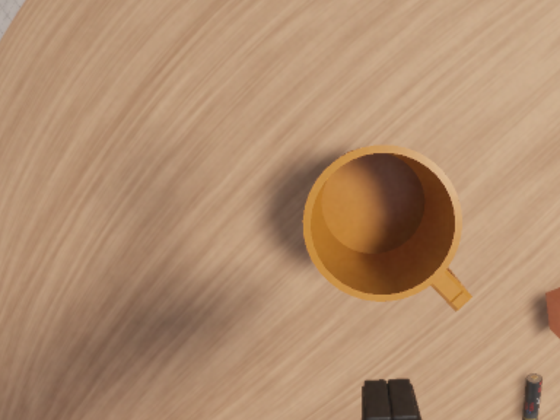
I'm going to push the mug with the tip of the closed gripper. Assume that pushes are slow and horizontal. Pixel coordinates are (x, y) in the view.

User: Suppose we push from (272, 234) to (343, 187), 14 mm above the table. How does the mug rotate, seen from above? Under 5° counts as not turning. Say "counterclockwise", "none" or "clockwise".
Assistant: clockwise

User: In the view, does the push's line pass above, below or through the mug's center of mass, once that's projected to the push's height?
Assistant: Above it

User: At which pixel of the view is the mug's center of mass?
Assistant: (384, 218)

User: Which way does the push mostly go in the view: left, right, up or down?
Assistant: right
